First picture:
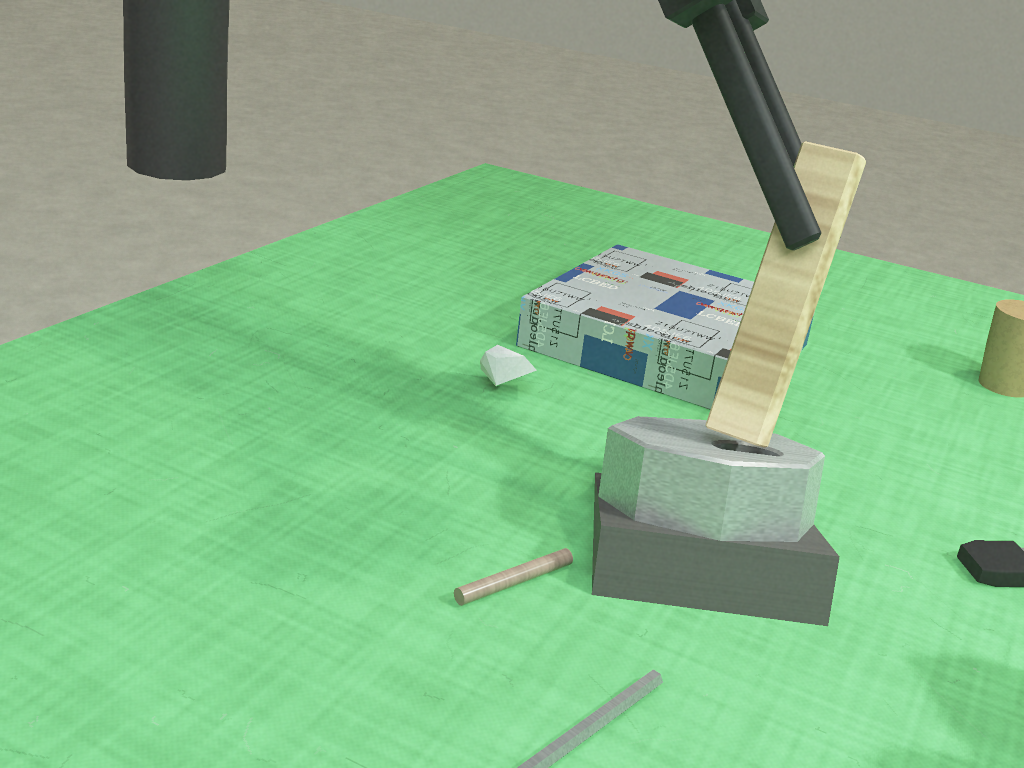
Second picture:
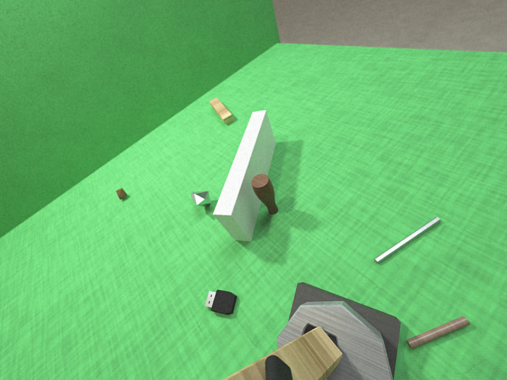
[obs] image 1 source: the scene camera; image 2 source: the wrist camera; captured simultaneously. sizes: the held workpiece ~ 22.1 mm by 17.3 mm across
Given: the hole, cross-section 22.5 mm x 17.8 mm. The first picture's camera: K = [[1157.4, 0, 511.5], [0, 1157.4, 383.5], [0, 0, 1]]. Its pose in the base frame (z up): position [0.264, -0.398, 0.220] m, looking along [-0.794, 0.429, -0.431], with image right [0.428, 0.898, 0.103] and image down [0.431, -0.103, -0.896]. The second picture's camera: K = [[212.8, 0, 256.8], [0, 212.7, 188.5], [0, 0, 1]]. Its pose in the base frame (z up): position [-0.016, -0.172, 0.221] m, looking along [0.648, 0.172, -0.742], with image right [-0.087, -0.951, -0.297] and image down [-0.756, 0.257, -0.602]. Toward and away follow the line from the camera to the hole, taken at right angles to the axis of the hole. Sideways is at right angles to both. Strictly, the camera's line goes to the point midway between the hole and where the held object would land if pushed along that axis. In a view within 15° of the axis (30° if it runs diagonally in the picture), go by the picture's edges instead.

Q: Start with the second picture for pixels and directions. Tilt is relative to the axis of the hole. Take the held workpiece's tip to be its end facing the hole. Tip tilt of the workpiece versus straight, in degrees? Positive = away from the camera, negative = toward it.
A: -8.0°

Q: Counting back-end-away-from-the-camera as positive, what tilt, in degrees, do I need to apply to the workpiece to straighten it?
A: -8.0 degrees

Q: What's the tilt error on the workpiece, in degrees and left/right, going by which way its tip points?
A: 9.2° right

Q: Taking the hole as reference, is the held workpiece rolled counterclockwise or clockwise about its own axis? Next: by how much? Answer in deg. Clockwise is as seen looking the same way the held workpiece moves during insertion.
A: Clockwise, 26.9°

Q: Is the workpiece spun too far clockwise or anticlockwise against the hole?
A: clockwise
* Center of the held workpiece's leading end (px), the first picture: (735, 437)
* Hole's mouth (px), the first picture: (747, 448)
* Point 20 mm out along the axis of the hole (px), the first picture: (756, 390)
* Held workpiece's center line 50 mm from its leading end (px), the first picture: (784, 296)
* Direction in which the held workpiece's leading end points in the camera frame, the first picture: [-0.31, 0.95, 0.07]
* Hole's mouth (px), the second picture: (319, 341)
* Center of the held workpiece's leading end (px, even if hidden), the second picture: (325, 346)
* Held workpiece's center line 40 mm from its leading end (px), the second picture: (298, 367)
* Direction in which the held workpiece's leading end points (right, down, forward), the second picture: [0.58, 0.29, 0.76]
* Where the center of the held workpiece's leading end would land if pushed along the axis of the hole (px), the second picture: (325, 344)
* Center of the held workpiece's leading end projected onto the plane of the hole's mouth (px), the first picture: (734, 446)
